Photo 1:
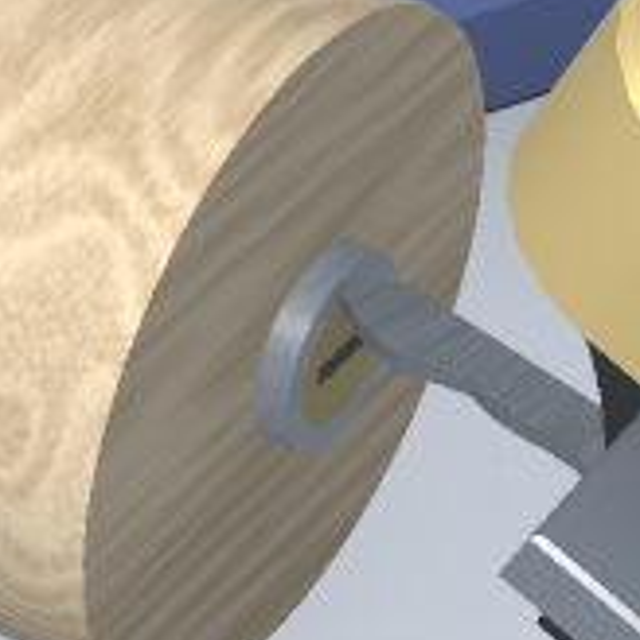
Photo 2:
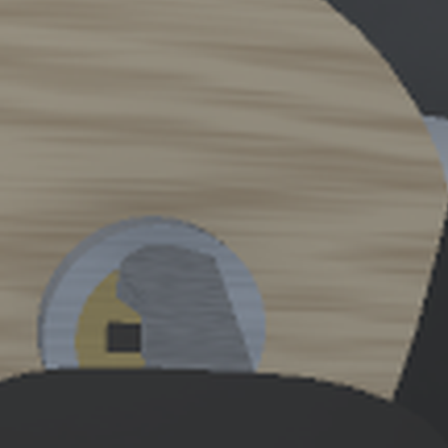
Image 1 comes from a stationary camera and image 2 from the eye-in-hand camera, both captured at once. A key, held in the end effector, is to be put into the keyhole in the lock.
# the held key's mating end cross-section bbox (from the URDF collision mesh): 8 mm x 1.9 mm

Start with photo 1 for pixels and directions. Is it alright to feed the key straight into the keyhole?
No. Swing the key's tail end 9 deg toward the top of the picture and 7 deg away from the viewer, pivoting on its tip. Move the key 5.1 mm toward the bottom of the picture and 4.9 mm away from the viewer. Then slide it straight in.

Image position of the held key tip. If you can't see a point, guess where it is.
[351, 294]

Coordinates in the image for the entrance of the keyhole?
[343, 354]

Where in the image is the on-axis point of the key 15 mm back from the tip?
[479, 377]

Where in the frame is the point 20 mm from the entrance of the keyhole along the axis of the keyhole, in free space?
[538, 438]

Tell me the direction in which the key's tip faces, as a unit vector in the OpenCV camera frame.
[-0.73, -0.50, 0.47]

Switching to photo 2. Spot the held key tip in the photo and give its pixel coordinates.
[161, 256]

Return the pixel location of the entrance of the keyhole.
[156, 337]

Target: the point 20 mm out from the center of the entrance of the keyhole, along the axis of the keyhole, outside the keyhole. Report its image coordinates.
[223, 424]

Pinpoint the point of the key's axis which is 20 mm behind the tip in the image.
[177, 333]

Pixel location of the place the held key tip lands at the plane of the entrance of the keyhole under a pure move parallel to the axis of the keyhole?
[160, 255]

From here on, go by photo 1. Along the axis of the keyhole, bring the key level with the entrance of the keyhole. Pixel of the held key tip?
[347, 292]
